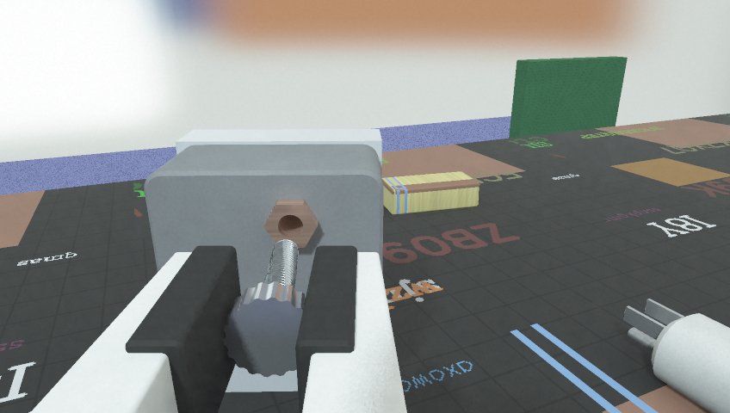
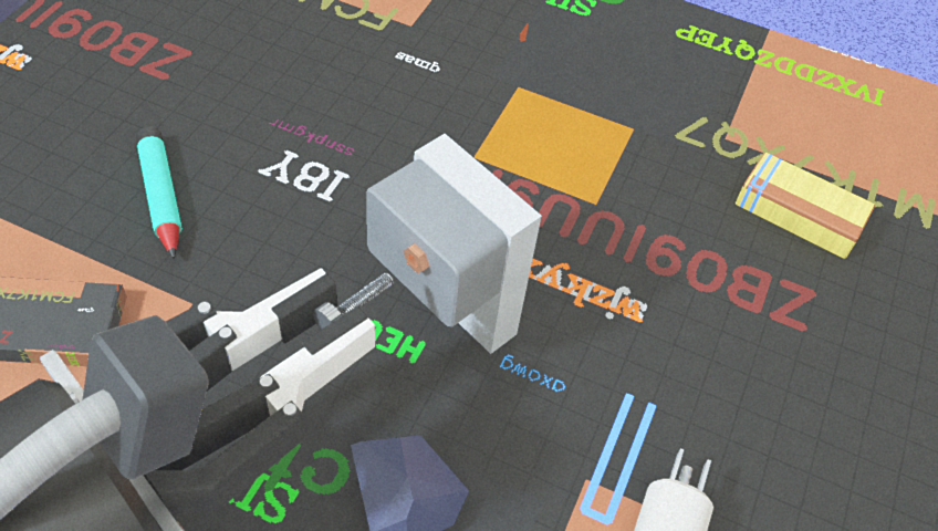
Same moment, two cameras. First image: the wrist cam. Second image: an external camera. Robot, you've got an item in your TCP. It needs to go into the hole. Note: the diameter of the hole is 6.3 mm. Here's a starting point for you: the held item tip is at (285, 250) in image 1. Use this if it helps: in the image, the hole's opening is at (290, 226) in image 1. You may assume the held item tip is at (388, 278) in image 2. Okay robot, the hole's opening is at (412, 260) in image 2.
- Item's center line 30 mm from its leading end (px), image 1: (272, 320)
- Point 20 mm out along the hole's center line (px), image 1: (279, 262)
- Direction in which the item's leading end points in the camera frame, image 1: [-0.08, -0.30, 0.95]
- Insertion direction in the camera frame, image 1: [-0.02, -0.35, 0.94]
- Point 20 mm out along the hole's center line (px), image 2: (376, 284)
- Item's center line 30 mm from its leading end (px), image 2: (334, 317)
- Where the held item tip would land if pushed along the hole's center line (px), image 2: (413, 261)
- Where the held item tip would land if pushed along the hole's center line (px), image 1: (292, 226)
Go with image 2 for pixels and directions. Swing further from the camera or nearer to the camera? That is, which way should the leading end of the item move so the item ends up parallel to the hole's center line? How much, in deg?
Nearer, 4°
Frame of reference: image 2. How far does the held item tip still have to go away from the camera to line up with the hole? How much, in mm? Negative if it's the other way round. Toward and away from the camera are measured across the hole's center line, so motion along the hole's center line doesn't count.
0
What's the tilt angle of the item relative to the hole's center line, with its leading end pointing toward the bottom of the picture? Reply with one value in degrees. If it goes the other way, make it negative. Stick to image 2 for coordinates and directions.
-2
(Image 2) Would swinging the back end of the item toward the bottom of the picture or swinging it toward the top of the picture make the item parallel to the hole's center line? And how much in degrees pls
Up, 2°
